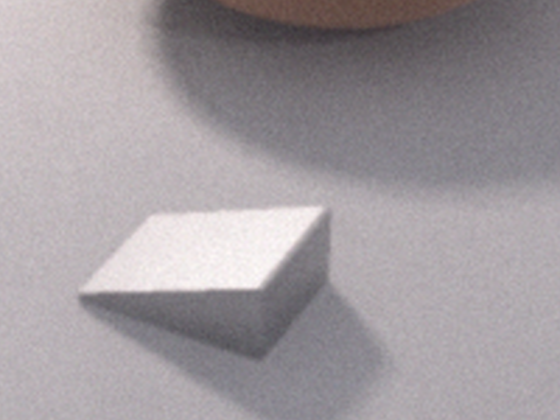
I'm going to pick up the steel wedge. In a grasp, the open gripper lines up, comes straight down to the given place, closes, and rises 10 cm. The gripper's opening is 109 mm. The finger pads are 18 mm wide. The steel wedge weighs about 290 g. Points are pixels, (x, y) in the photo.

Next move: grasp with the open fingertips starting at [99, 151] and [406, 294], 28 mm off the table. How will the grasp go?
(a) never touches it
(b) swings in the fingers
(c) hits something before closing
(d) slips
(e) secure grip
a
